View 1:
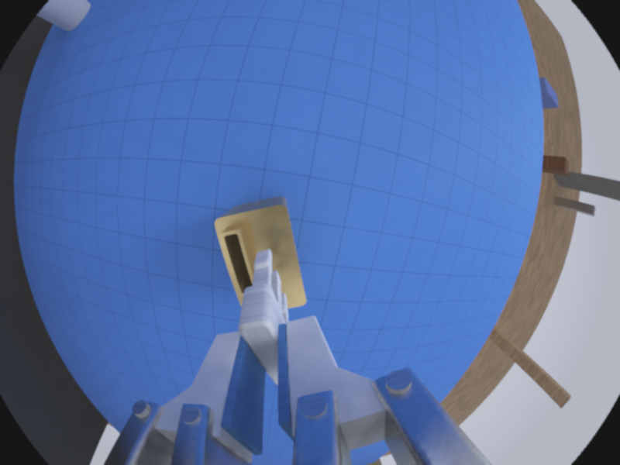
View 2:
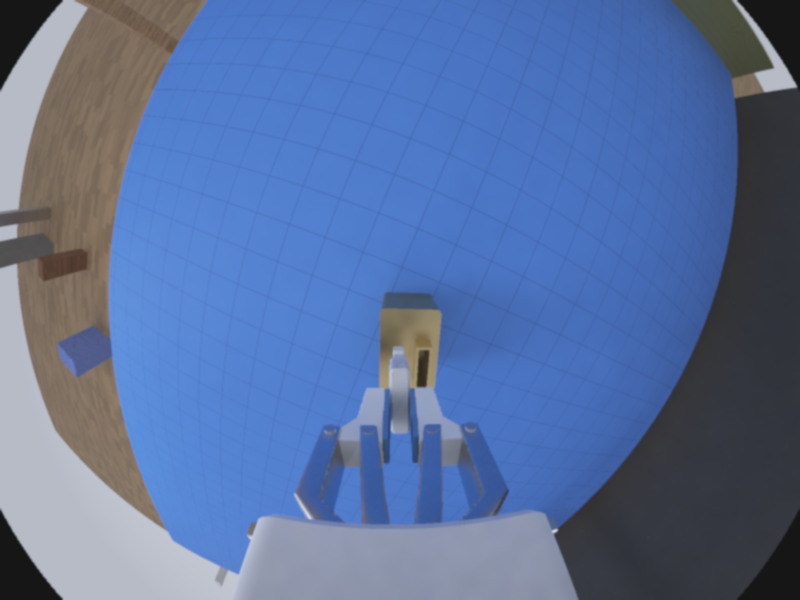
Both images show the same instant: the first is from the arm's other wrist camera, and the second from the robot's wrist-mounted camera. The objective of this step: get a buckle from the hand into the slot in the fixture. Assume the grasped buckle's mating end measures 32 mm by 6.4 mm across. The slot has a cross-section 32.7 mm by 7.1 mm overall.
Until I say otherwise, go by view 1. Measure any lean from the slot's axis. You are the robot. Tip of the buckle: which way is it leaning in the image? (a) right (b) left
b
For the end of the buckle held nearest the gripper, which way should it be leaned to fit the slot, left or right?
left
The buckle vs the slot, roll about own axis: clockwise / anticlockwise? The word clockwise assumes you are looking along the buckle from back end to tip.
anticlockwise
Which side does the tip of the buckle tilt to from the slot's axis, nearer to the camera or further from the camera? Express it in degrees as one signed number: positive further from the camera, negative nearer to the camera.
-7
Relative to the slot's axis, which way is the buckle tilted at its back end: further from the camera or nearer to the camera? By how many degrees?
7° further
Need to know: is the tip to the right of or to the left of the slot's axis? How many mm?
17.1 mm right
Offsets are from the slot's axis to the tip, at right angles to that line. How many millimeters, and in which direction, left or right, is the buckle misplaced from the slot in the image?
17.1 mm, right
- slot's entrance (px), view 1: [239, 265]
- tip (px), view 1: [272, 276]
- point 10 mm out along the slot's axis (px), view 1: [235, 274]
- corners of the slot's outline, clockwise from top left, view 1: [223, 236], [237, 233], [254, 291], [241, 293]
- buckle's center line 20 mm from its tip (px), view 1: [272, 303]
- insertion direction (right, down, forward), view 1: [-0.12, -0.26, 0.96]
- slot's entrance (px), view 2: [422, 371]
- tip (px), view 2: [398, 368]
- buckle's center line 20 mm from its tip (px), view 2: [399, 380]
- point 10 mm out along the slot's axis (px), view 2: [423, 379]
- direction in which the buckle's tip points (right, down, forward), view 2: [-0.02, -0.12, 0.99]
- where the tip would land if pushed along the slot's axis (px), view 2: [398, 363]
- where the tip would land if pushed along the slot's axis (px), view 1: [272, 270]
